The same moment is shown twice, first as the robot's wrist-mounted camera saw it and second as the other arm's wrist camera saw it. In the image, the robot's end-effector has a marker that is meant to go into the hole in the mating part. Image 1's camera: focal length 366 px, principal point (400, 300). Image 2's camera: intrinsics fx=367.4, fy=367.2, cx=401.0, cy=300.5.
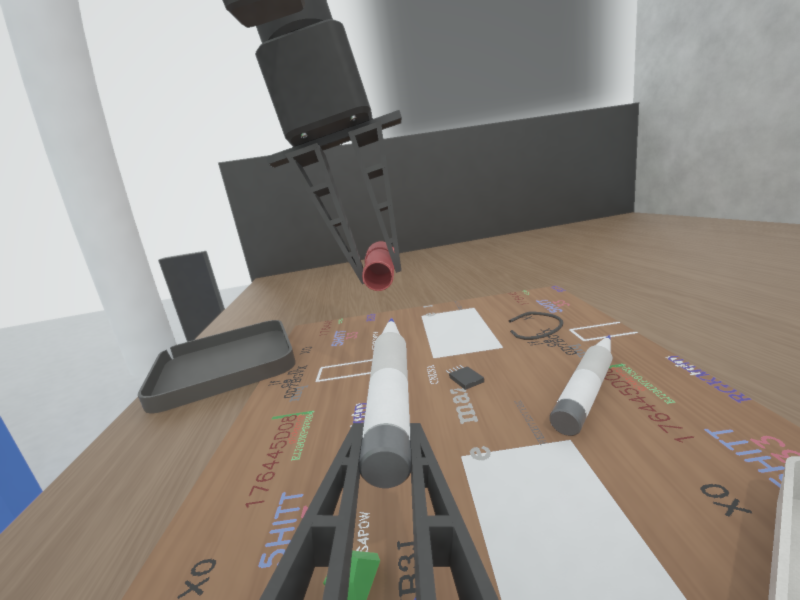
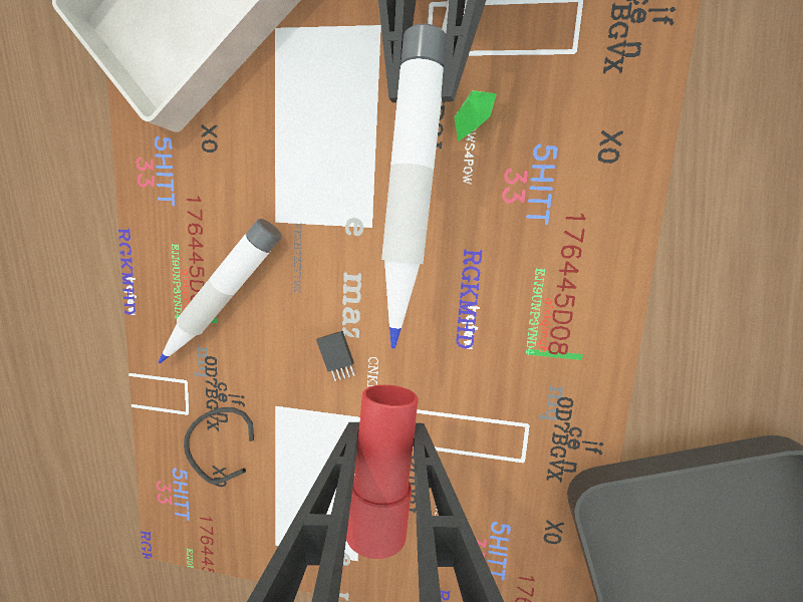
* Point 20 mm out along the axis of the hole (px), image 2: (395, 344)
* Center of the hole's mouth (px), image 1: (377, 276)
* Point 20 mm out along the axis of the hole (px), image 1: (376, 285)
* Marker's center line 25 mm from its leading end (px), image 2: (398, 294)
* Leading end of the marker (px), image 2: (393, 348)

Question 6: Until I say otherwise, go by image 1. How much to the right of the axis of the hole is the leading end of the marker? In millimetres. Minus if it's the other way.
12

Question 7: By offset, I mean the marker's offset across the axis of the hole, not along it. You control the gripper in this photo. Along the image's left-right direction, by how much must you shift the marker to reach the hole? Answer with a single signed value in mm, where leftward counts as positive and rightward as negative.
+12 mm
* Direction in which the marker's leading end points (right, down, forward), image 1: [0.00, -0.34, 0.94]
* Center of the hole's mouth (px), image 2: (390, 394)
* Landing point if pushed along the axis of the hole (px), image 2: (390, 370)

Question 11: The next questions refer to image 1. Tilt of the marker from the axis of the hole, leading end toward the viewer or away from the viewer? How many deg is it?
0.1° away

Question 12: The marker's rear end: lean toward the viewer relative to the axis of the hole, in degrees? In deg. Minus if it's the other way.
0.1
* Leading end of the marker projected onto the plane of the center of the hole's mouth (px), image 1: (391, 313)
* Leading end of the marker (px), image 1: (391, 319)

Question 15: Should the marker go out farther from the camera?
No

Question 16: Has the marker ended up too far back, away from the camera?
Yes
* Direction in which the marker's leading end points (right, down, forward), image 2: [-0.11, 0.99, 0.14]
